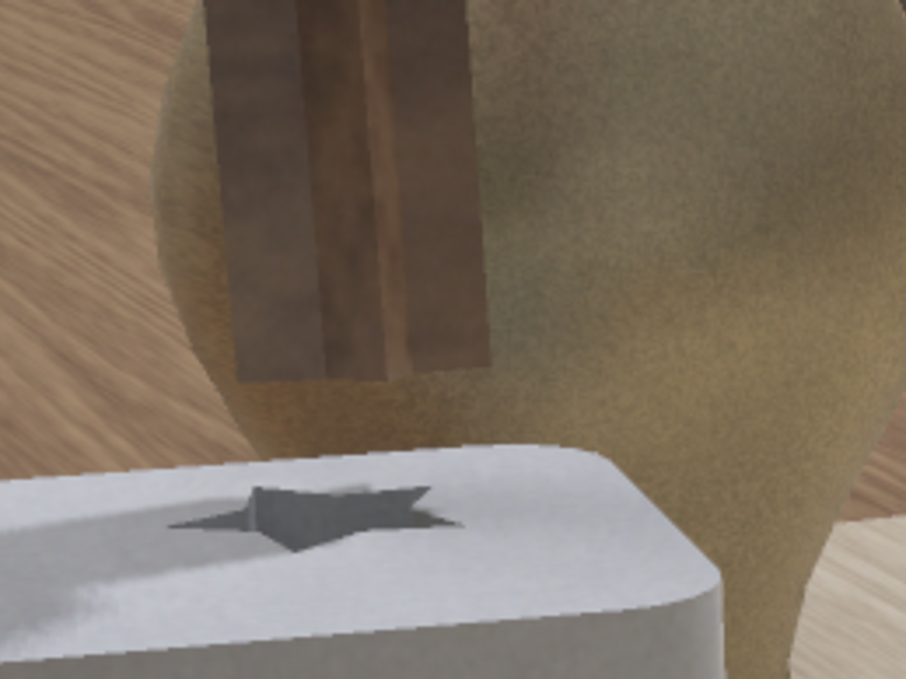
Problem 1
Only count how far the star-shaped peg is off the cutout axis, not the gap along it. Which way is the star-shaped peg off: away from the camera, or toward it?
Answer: away

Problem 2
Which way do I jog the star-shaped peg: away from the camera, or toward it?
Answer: toward

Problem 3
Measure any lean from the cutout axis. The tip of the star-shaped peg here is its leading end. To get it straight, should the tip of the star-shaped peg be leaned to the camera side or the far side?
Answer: Lean it 6.4° to the far side.

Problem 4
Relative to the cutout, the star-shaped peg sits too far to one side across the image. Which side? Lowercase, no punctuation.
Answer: right
